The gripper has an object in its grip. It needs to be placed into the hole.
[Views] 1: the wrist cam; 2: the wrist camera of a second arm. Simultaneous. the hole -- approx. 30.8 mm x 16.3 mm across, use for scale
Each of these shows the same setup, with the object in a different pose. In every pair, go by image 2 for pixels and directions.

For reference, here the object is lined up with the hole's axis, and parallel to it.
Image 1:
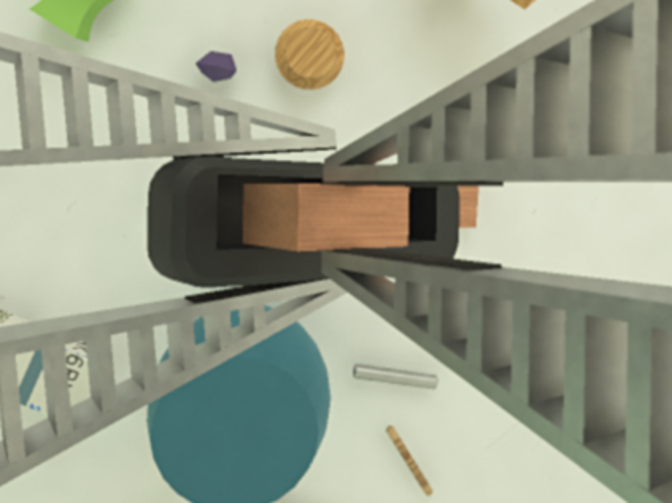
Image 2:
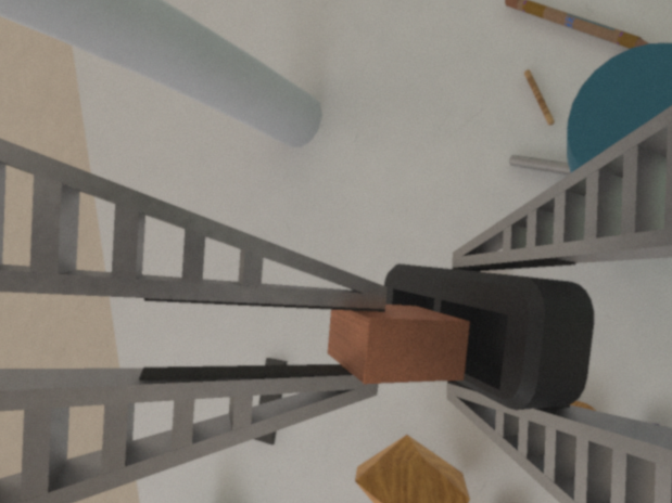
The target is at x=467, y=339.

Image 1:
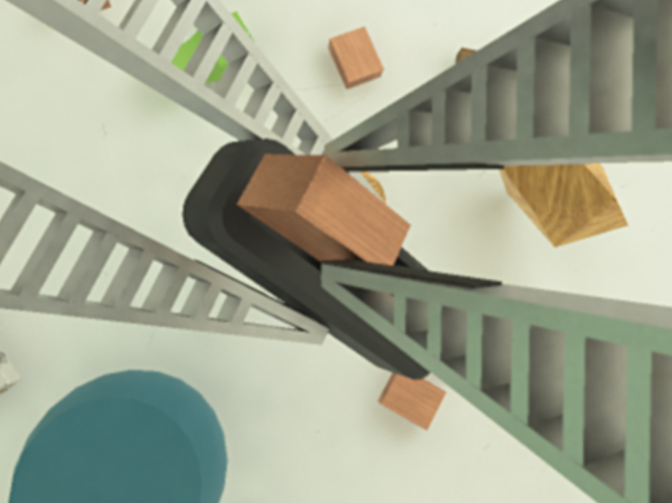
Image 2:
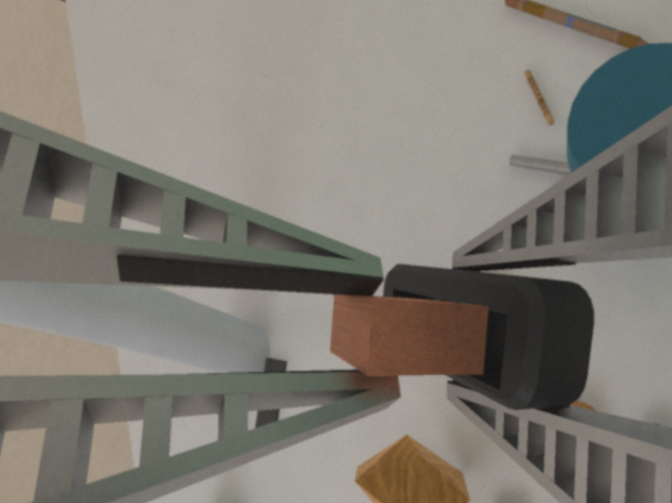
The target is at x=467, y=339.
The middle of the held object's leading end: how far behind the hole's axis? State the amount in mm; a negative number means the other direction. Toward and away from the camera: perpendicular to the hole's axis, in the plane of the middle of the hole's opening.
-12.4
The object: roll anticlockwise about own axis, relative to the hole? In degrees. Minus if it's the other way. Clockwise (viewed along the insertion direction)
3.4
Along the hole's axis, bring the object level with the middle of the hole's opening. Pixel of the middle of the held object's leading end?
x=496, y=333
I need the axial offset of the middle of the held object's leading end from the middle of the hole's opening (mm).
10.9

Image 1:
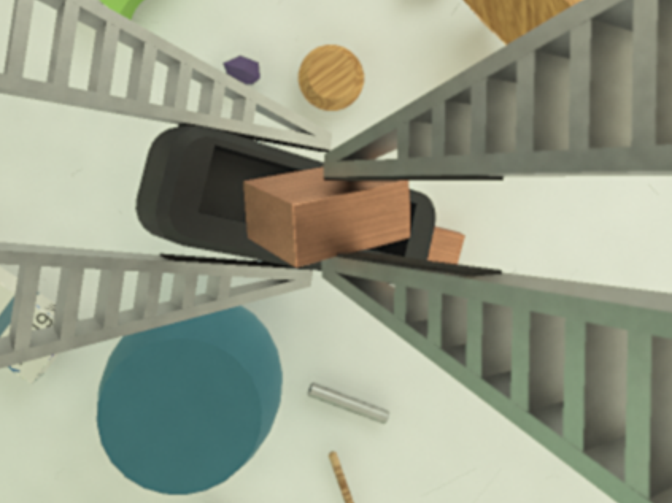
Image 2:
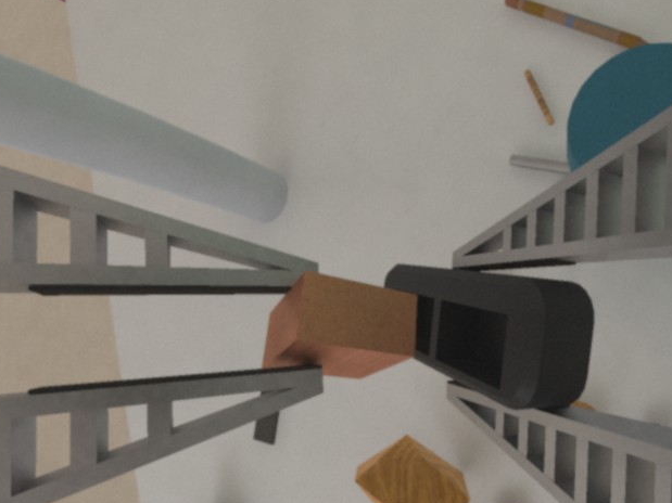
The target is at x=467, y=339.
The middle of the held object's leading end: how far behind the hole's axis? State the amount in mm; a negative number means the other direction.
-2.0
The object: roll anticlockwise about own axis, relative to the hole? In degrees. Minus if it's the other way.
23.2
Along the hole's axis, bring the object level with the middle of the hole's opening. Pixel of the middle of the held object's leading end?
x=471, y=341
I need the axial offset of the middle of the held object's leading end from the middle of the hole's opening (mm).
21.0

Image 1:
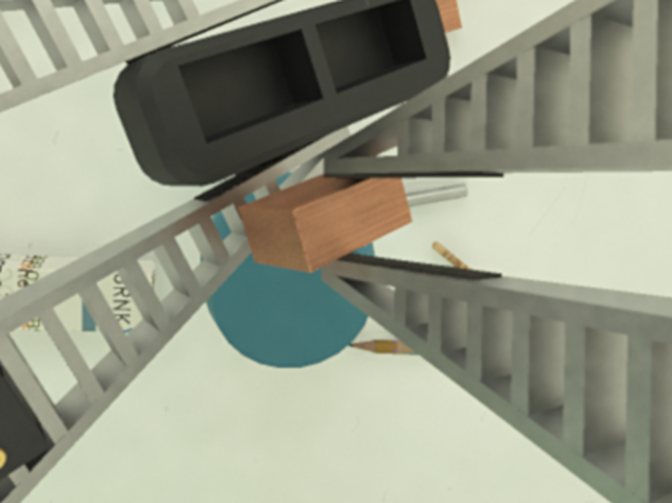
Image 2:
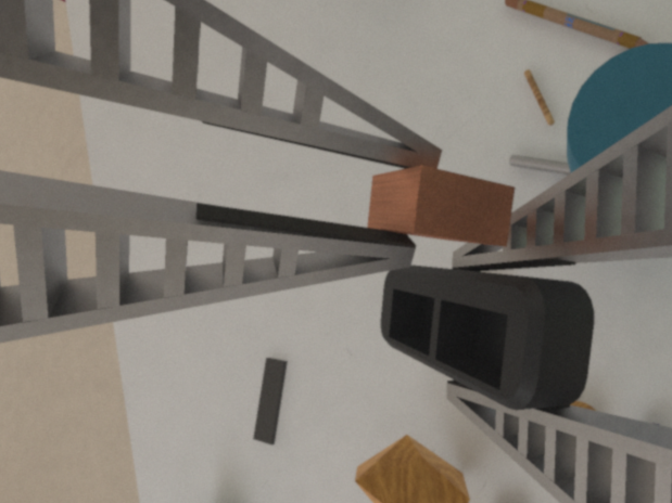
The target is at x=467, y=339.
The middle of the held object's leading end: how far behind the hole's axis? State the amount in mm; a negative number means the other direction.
-2.0
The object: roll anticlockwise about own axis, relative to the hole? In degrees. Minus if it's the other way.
-3.1
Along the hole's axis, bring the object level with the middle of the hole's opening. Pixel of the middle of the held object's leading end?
x=483, y=217
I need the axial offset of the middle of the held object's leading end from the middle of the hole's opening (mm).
1.5
